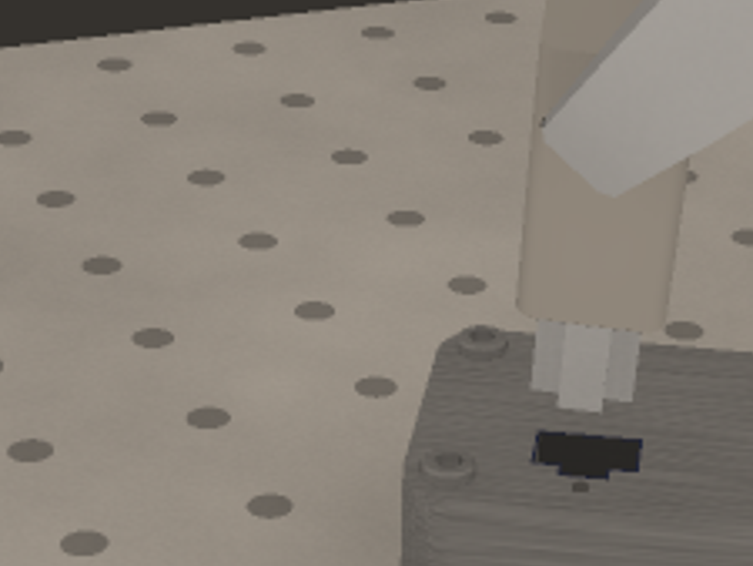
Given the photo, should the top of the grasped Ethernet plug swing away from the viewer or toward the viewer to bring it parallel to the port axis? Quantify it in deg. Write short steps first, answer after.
If it were straight, the grasped Ethernet plug would be seen about 61° from end-on
It's seen about 44° from end-on
Its top leans 61 - 44 = 17° toward the viewer, so its tip points away from the viewer
Final answer: Away, 17 deg
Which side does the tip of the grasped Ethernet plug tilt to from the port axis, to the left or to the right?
Left
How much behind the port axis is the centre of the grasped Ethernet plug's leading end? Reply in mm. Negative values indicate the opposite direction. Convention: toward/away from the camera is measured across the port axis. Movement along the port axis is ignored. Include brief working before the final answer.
Tip at [583, 376], port at [587, 451]
Gap along the axis ≈ 13.2 mm
Pushed straight in, it lands at [578, 475]
Its miss has a component of 23.9 px toward the viewer
Scale that way ≈ 4.36 px/mm
Offset = 23.9 / 4.36 = 5.5 mm
Final answer: -5.5
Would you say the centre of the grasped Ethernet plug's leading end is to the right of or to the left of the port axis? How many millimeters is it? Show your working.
Tip at [583, 376], port at [587, 451]
Gap along the axis ≈ 13.2 mm
Pushed straight in, it lands at [578, 475]
Its miss has a component of 7.6 px to the left
Scale that way ≈ 8.5 px/mm
Offset = 7.6 / 8.5 = 0.9 mm
Final answer: Left, 0.9 mm
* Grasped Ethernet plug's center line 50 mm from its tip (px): [624, 40]
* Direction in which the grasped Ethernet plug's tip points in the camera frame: [-0.13, 0.69, 0.71]
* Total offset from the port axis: 5.6 mm
